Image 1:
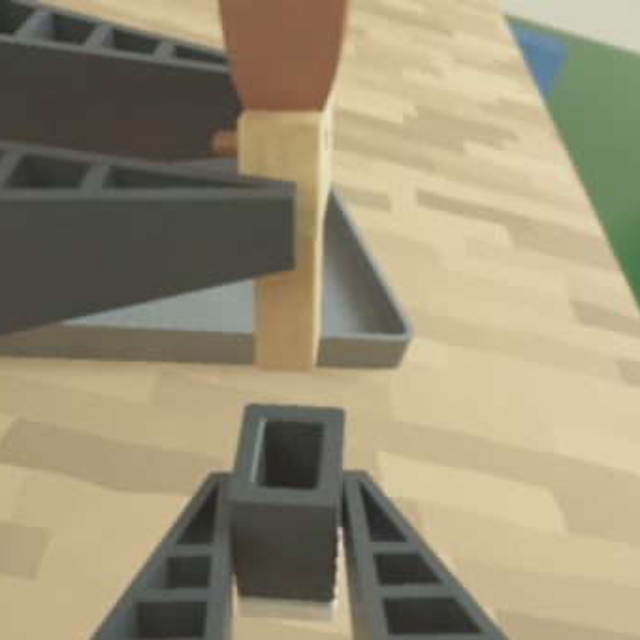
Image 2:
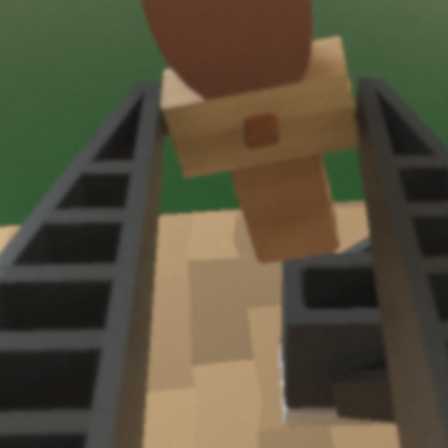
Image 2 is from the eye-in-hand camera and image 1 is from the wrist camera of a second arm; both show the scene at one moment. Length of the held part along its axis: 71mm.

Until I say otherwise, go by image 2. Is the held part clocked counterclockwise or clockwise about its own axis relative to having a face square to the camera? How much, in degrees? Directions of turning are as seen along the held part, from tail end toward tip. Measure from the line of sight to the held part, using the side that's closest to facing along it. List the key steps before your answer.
Across its tip, its midline runs from (259, 247) to (336, 233)
Square to the camera, that would run from (259, 250) to (335, 229)
So it's rolled about 8° clockwise
Answer: Clockwise, 8 deg
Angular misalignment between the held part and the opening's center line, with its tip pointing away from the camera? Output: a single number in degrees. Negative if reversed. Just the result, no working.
2
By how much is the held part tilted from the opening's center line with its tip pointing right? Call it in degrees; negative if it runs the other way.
12
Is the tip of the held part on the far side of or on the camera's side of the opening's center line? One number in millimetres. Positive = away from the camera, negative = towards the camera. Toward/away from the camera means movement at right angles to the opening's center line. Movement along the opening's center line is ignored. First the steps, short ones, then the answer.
Image 2: tip at (297, 240), opening at (345, 286)
Image 1: tip at (288, 352), opening at (289, 451)
Let g be the gap along the axis, d the offset away from image 2's camera, and s the offset to the right in image 2
s ≈ -8.9 mm
In image 2 it looks 7.0 mm out along the axis: 0.67 g + 0.74 d + 0.03 s = 7.0
In image 1 it looks 0.2 mm across the axis (right is positive): 0.98 d - 0.22 s = 0.2
Solving: g = 12.8 mm, d = -1.8 mm
Answer: -1.8
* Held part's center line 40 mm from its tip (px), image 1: (289, 76)
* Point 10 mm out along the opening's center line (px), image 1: (288, 403)
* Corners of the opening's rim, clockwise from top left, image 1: (264, 417), (322, 420), (316, 488), (253, 484)
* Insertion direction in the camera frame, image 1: [0.02, 0.72, 0.69]
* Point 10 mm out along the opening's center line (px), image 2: (348, 247)
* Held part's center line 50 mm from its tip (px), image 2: (232, 1)
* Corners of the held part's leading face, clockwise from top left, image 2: (258, 229), (334, 216), (339, 251), (259, 264)
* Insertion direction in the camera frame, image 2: [0.00, 0.84, 0.55]
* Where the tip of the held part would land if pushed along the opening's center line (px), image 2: (296, 290)
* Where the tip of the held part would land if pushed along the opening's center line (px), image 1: (289, 413)
